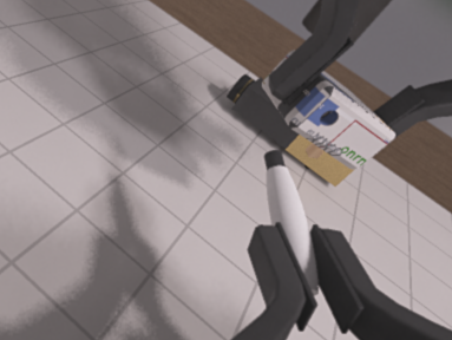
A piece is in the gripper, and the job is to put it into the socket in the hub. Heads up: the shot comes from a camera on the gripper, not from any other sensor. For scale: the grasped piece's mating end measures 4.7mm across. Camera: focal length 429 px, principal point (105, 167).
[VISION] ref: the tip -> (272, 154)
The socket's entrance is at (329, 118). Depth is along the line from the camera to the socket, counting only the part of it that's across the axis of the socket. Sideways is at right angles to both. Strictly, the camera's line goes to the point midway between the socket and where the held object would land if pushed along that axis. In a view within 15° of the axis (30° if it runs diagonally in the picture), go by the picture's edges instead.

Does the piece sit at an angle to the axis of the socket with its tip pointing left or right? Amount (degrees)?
14 degrees right
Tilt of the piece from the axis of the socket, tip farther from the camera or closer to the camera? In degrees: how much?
15 degrees closer
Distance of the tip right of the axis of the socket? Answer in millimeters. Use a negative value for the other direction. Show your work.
Tip at (272, 154), socket at (329, 118)
Gap along the axis ≈ 7.3 mm
Pushed straight in, it lands at (265, 140)
Its miss has a component of 65.7 px left
Scale that way ≈ 3.9 px/mm
Offset = 65.7 / 3.9 = 16.8 mm
Answer: -16.8
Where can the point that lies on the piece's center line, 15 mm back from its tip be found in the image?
(284, 203)
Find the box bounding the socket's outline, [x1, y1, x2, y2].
[319, 110, 339, 126]
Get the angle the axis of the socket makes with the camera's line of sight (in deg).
38
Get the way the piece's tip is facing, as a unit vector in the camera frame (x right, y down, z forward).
[0.03, -0.82, 0.57]
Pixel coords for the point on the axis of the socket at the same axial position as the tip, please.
(340, 131)
